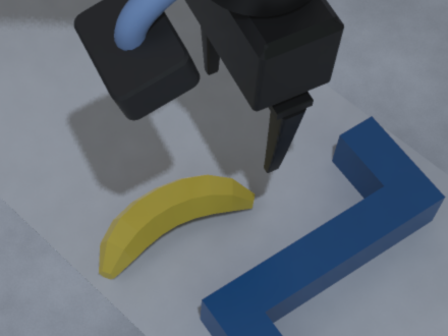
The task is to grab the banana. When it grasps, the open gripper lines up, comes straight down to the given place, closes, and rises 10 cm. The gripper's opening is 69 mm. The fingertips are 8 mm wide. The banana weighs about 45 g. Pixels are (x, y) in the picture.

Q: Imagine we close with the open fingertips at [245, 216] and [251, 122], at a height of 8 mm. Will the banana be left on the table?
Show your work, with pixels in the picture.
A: Way in: clear.
The fingers overlap it by 8 mm from their tips.
They only catch its edge, so the first finger pushes it aside.
Answer: Yes
